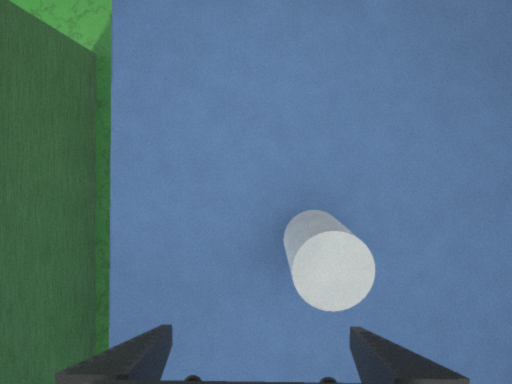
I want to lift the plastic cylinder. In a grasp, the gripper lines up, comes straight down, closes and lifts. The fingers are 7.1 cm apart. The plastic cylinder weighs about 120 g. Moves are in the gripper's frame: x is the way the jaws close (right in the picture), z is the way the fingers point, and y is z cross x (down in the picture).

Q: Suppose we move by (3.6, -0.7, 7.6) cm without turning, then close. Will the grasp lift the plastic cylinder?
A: Yes
